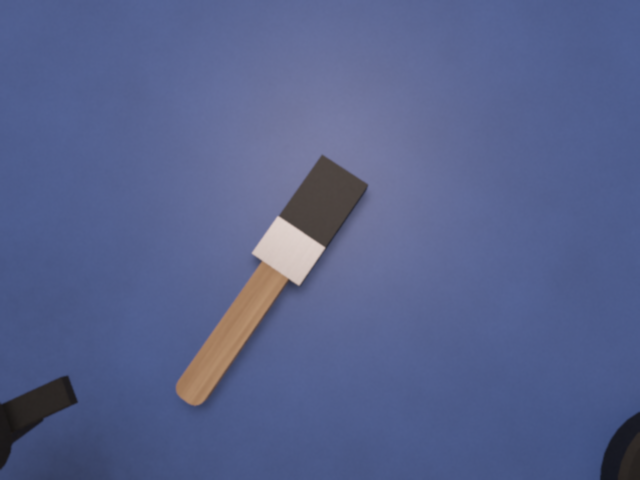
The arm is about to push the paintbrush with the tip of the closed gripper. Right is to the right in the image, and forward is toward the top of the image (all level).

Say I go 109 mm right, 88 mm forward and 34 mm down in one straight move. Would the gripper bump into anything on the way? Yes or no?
No
